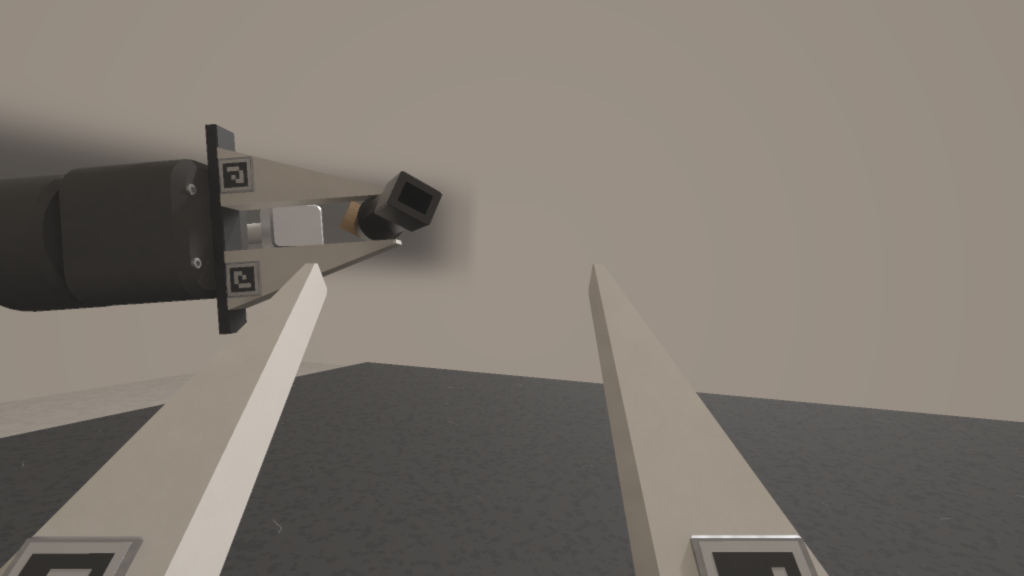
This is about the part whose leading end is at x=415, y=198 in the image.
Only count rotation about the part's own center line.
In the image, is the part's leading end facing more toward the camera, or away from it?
Toward
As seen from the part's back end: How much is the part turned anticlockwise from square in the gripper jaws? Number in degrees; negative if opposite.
27
